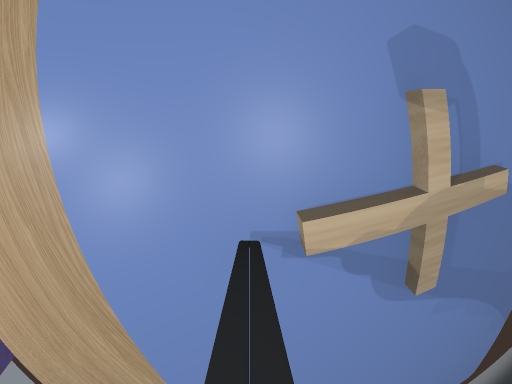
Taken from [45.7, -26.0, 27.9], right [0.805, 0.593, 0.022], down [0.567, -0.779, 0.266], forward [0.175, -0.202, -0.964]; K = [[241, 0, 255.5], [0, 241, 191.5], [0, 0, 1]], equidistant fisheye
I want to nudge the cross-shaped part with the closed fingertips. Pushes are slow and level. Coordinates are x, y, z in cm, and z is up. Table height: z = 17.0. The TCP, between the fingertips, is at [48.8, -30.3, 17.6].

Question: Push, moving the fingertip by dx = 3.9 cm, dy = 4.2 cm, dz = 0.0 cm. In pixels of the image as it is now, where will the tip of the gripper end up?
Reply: [363, 219]

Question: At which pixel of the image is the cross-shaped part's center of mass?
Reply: [431, 201]

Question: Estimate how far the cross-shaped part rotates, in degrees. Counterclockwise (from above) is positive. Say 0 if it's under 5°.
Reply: 0

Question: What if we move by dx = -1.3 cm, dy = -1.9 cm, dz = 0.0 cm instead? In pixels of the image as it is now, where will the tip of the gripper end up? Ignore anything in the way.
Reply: [205, 255]

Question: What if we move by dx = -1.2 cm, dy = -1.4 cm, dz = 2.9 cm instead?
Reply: [202, 287]
